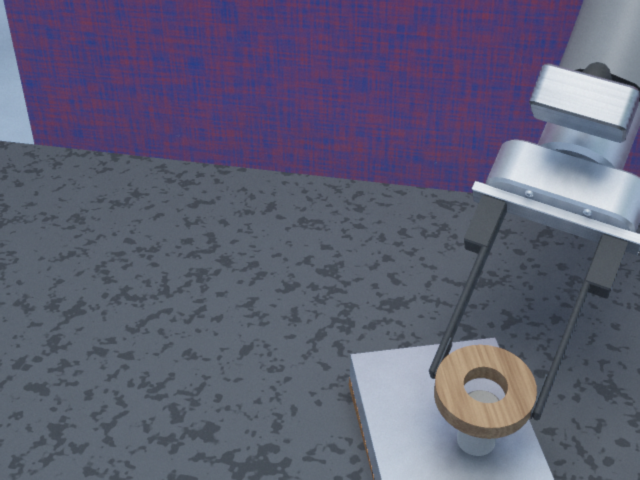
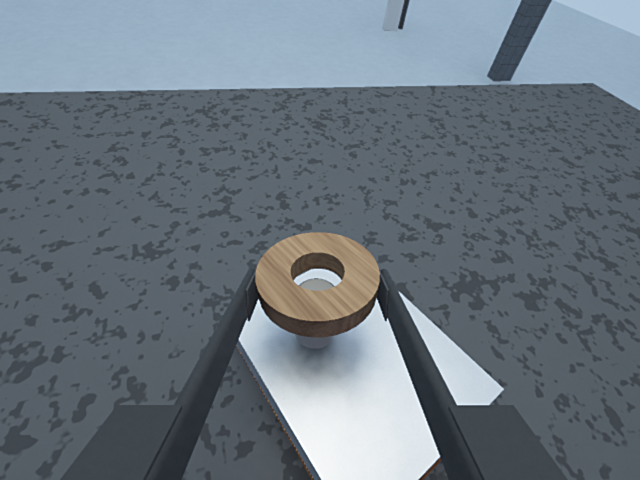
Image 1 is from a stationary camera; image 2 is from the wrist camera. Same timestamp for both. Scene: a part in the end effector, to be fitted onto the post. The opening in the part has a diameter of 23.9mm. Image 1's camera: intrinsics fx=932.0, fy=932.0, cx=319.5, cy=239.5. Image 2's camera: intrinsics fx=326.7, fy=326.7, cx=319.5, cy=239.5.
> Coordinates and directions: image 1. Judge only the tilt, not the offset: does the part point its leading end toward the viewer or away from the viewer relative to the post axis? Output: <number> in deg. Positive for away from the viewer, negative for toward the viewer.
+6
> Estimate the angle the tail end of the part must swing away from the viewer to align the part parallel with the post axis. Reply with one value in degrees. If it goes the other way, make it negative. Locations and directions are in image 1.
+6
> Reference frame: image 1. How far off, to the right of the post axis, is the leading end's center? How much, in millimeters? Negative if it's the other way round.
-0.2
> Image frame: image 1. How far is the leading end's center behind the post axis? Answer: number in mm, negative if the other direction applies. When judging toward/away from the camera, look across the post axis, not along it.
+0.2
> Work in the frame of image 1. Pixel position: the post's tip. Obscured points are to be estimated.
(482, 402)
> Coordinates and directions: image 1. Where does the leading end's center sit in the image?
(483, 396)
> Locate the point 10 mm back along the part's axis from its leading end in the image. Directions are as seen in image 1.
(485, 385)
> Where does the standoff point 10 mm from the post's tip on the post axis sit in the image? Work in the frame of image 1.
(484, 390)
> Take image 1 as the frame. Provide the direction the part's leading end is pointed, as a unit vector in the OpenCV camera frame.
[0.00, 0.70, 0.72]
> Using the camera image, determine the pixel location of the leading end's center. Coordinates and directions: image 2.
(317, 287)
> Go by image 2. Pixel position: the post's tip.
(316, 293)
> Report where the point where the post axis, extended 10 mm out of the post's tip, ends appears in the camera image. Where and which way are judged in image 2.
(317, 280)
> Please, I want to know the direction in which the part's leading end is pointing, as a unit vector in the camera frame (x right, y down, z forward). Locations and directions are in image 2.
[0.00, 0.77, 0.63]
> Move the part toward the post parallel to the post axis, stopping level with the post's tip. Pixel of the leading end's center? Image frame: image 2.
(317, 293)
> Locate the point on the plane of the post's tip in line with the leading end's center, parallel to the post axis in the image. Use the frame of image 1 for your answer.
(482, 402)
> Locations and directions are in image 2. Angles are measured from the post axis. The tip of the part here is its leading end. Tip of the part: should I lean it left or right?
Left.
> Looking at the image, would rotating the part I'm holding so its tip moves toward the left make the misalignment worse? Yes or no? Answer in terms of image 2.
No
